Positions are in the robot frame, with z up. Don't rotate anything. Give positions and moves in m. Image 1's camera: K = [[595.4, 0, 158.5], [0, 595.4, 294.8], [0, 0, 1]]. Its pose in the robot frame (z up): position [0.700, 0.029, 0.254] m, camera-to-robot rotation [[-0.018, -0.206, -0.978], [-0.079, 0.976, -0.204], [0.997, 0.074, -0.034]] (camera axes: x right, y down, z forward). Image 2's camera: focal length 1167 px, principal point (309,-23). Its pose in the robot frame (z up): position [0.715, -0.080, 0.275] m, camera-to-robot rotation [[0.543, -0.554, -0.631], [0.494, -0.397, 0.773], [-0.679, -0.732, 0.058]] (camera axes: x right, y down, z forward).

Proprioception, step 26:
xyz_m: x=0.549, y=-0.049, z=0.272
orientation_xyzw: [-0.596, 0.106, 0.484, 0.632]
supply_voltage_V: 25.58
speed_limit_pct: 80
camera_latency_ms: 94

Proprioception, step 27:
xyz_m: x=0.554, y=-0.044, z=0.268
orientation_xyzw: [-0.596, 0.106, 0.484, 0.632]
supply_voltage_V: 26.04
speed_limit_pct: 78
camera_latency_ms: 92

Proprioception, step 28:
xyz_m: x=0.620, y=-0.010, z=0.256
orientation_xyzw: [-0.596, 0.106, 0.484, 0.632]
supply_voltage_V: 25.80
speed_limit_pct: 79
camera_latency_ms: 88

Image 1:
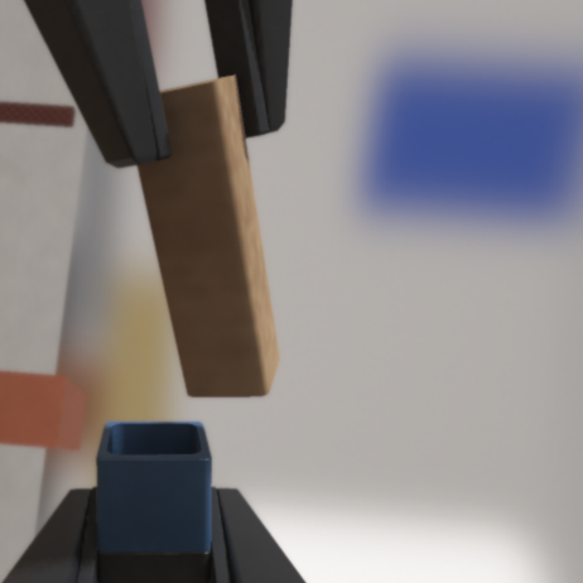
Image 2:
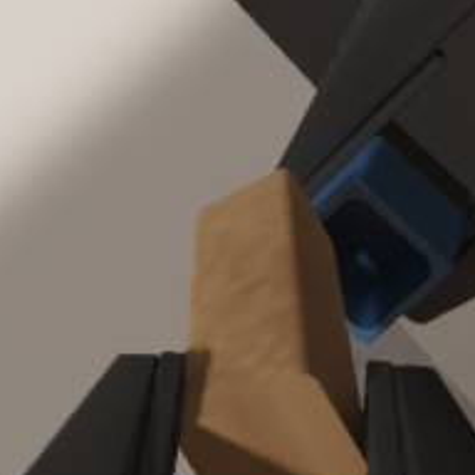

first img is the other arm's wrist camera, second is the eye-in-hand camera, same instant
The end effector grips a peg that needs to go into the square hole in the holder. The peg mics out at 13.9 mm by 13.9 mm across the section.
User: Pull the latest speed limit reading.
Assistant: 79%

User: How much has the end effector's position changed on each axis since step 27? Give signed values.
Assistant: x=0.066, y=0.034, z=-0.012

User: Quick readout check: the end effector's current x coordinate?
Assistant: 0.620
